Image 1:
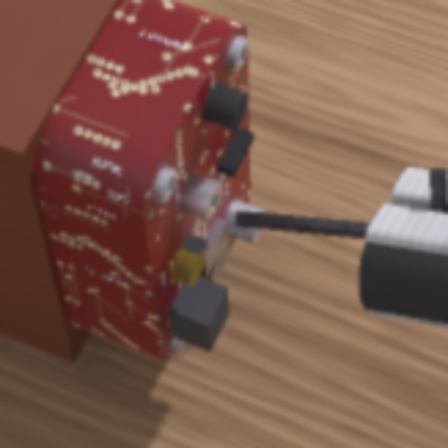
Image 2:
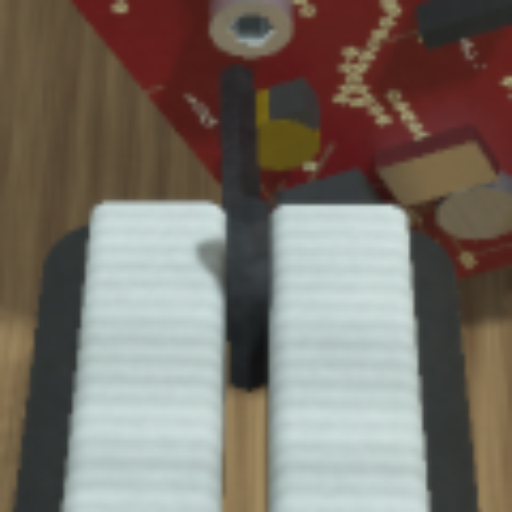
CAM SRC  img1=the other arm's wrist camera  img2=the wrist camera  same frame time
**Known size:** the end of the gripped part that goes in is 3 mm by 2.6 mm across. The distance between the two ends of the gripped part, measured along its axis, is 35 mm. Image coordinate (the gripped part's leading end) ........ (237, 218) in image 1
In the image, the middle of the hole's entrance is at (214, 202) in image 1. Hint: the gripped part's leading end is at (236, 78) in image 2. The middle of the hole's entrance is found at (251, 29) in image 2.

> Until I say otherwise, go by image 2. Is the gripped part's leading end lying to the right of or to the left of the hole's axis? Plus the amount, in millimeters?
1.1 mm left
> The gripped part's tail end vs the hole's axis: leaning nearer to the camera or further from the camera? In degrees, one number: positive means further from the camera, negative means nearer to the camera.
-17.1
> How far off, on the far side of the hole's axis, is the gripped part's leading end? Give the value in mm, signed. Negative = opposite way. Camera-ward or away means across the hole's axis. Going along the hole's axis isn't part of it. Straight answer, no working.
0.5
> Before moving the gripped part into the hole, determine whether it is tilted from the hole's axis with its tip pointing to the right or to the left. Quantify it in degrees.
1.5 degrees left
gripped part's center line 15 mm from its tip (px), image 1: (328, 227)
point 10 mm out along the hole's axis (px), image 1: (273, 224)
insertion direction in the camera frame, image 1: [-0.93, -0.35, 0.15]
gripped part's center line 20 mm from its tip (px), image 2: (243, 236)
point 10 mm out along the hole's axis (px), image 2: (251, 131)
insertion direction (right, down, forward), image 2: [0.05, -0.80, 0.60]
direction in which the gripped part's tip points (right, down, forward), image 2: [0.05, -0.58, 0.81]
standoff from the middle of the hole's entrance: 4.5 mm
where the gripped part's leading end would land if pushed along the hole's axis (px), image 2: (236, 34)
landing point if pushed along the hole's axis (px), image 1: (211, 208)
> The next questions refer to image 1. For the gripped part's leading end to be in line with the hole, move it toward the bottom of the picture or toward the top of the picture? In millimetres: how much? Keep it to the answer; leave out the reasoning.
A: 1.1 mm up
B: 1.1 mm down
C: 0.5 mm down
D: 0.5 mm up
A
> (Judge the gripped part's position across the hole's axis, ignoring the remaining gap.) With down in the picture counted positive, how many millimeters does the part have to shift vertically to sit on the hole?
-1.1 mm
